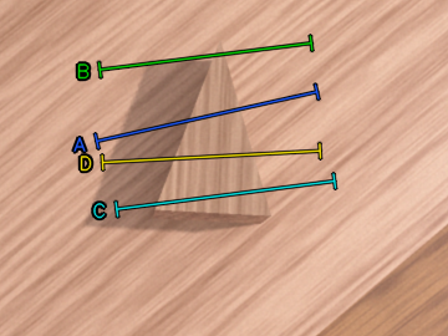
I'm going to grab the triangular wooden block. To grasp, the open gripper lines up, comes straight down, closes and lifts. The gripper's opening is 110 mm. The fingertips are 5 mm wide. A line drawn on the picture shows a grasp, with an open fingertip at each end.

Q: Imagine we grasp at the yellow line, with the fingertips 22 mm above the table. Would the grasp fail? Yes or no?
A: No
